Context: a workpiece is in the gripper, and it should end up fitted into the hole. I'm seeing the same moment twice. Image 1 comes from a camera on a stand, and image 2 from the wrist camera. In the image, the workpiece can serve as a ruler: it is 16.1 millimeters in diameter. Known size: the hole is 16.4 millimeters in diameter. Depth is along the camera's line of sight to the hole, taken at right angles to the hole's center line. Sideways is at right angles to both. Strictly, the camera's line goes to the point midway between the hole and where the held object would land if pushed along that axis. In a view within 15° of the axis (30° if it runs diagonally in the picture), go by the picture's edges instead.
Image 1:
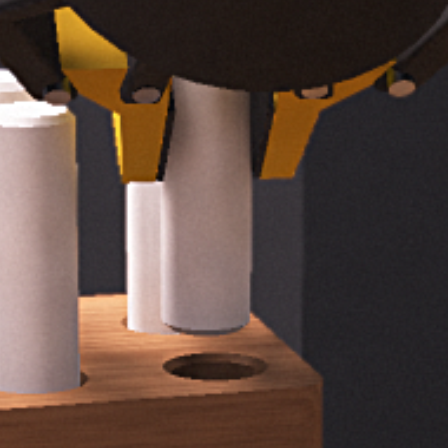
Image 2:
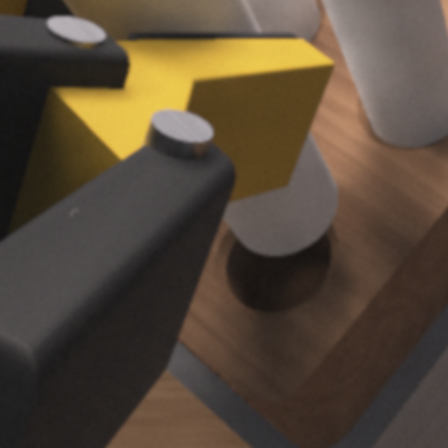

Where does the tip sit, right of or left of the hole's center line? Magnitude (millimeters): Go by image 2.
Right, 5.0 mm
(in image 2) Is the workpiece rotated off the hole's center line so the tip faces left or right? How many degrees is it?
0.0 degrees
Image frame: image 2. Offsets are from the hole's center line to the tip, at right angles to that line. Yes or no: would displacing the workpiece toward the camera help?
Yes
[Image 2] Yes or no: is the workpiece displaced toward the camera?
No
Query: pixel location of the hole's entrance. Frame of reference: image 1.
(215, 366)
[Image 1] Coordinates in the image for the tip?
(206, 326)
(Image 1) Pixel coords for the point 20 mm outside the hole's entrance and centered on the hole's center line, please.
(215, 257)
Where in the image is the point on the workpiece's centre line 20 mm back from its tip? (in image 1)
(205, 218)
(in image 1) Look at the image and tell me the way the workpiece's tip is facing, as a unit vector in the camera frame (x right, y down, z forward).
[0.00, 0.93, 0.36]
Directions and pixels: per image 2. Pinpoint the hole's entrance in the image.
(275, 256)
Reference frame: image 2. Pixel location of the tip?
(287, 209)
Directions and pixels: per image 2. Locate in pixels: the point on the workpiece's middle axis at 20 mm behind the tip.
(243, 136)
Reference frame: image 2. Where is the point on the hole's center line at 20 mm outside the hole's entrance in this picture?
(231, 190)
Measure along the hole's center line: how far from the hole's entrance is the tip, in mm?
6.0 mm
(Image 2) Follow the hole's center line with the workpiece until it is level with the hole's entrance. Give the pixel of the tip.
(298, 228)
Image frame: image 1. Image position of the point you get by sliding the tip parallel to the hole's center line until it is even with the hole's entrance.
(206, 358)
